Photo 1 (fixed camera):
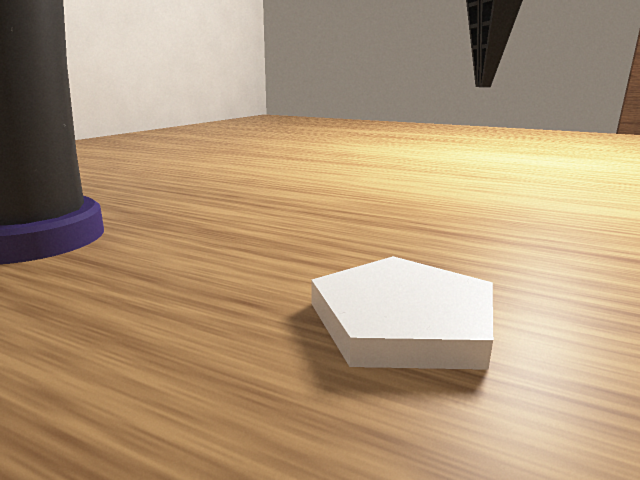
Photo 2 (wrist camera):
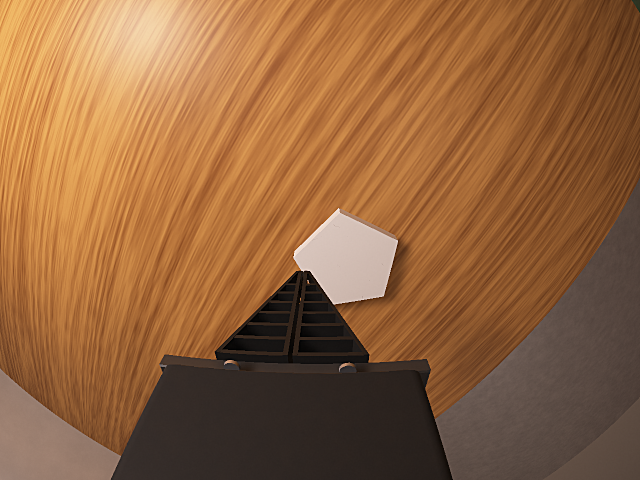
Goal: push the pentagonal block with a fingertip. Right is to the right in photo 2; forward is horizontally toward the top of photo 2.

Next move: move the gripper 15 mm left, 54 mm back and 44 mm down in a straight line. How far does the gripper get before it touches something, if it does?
All the way
